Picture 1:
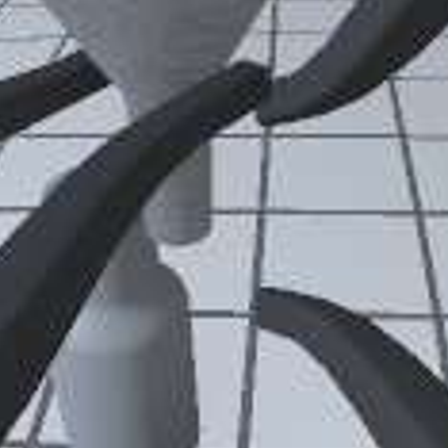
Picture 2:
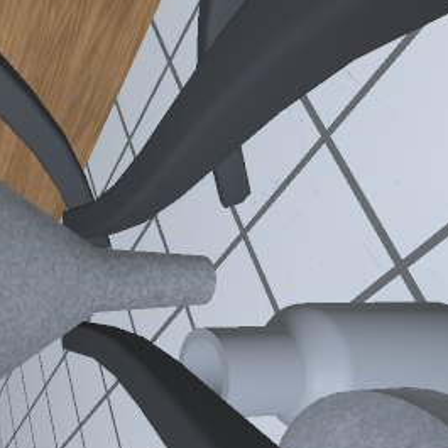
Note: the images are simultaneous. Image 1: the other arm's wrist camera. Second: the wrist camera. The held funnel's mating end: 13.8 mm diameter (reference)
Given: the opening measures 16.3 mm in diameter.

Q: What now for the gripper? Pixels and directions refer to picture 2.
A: Move the held funnel 21 mm toward the bottom of the picture and 3 mm to the far side. Then push it straight in.
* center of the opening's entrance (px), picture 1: (96, 190)
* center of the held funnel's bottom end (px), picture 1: (179, 227)
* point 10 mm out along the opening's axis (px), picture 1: (89, 143)
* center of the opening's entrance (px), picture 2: (202, 373)
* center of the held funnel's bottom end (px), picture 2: (202, 280)
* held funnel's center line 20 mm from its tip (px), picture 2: (120, 280)
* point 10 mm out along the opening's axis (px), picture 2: (162, 375)
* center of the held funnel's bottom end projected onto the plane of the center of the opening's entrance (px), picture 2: (204, 280)
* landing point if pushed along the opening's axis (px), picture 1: (179, 230)
